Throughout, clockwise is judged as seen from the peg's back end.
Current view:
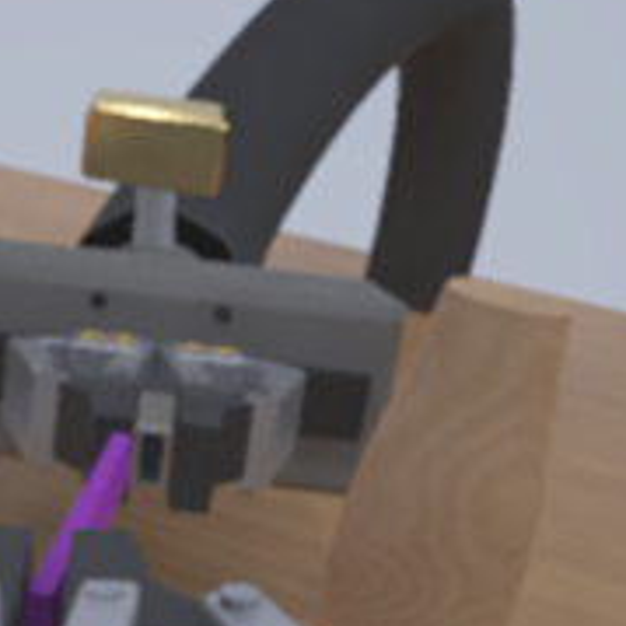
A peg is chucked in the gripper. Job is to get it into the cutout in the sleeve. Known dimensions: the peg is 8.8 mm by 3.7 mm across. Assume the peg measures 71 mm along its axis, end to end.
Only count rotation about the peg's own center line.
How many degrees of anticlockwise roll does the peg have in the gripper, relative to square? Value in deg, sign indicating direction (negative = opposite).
0
